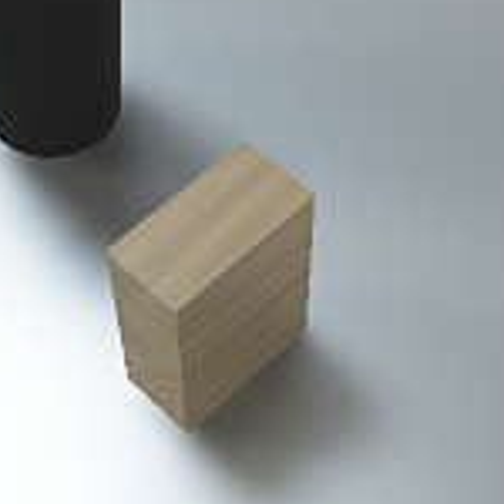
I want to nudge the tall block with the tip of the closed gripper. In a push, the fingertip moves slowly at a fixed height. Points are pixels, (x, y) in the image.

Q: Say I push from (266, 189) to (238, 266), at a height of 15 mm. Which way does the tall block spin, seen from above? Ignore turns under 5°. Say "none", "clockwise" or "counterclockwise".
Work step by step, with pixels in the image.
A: In the image, it goes mostly down.
The center of mass is at (215, 292). Projected to the push's height, it's at (216, 326).
The push's line passes through the center of mass.
Pushing down, through the center of mass, slides it with almost no turn.
Answer: none
